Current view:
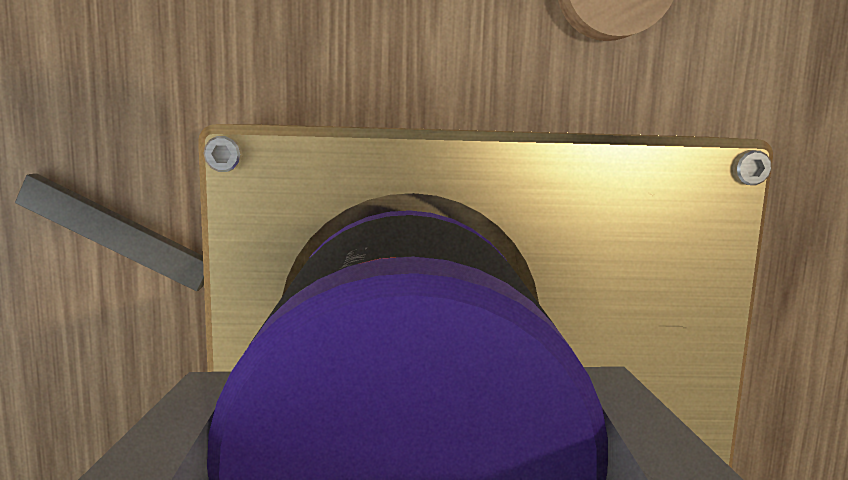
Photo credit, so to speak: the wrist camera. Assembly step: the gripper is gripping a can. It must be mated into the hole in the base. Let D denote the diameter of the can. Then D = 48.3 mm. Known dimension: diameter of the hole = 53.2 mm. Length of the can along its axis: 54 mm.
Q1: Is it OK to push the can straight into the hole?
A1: Yes. It's lined up and straight, so slide it straight in.
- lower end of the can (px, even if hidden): [407, 327]
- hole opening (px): [410, 322]
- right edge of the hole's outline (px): [539, 320]
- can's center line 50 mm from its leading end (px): [409, 460]
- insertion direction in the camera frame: [-0.03, -0.19, 0.98]
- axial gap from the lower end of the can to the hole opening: 1.4 mm
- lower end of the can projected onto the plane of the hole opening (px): [407, 324]
